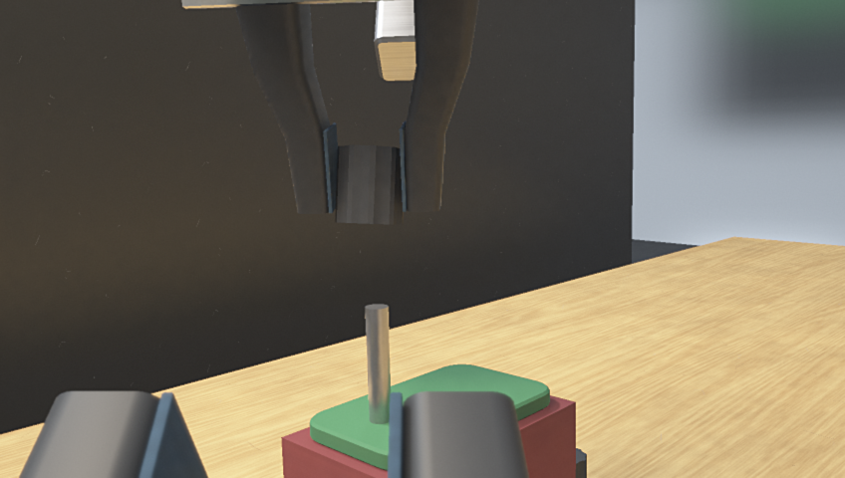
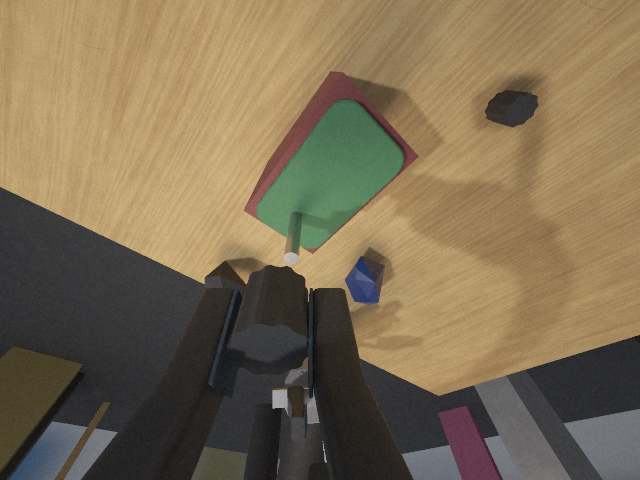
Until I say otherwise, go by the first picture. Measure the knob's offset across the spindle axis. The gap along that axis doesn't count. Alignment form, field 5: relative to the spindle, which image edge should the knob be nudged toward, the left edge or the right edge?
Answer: Right edge
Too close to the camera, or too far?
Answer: Too far.
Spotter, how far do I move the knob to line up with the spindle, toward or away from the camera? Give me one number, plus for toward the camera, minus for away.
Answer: +7.4 mm
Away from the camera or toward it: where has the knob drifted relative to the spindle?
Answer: Away from it
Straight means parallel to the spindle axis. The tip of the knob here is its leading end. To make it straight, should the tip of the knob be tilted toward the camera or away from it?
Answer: The tip should be tilted 7° away from the camera.
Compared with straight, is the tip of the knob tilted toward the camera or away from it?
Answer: The tip is tilted 7° toward the camera.
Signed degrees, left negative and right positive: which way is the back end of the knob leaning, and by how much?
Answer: +4°
